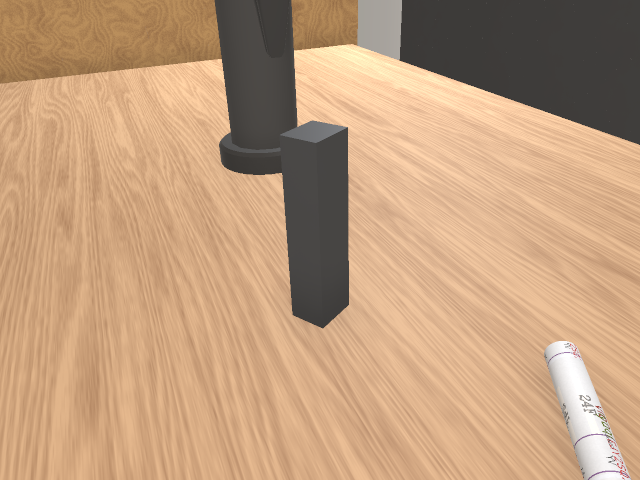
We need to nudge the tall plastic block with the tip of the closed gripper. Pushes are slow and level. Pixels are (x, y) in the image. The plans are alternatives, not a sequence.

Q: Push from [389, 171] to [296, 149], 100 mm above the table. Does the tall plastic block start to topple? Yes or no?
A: Yes

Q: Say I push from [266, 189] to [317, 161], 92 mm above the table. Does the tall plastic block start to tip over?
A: Yes

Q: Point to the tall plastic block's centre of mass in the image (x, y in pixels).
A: [317, 229]
